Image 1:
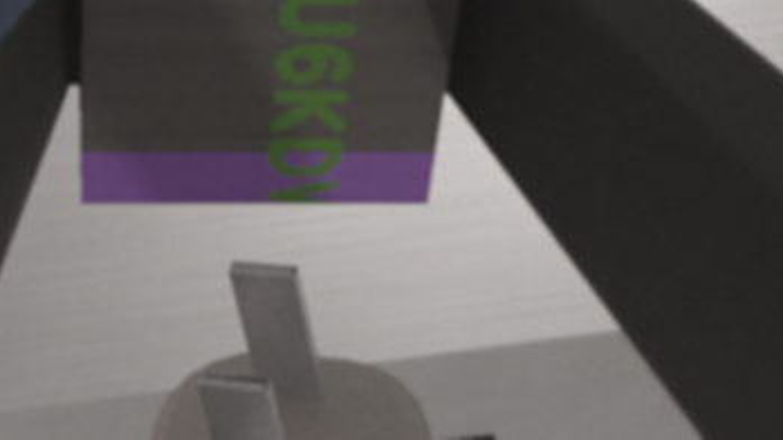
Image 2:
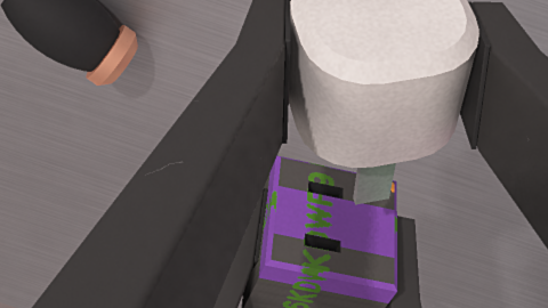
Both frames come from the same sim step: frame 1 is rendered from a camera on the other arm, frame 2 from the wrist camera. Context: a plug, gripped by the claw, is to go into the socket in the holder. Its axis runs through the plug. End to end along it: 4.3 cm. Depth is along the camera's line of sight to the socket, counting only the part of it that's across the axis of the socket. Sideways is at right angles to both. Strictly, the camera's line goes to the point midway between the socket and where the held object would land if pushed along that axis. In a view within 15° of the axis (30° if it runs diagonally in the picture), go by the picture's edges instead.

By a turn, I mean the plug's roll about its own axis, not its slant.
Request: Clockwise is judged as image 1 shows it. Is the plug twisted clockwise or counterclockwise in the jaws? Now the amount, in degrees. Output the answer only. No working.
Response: clockwise, 14°

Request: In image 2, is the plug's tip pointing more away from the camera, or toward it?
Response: away

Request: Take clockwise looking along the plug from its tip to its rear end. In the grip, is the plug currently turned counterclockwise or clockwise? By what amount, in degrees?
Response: clockwise, 14°

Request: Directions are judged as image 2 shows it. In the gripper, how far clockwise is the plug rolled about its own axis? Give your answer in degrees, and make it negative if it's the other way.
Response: -14

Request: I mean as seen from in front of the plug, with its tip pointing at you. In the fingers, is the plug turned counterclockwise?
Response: no
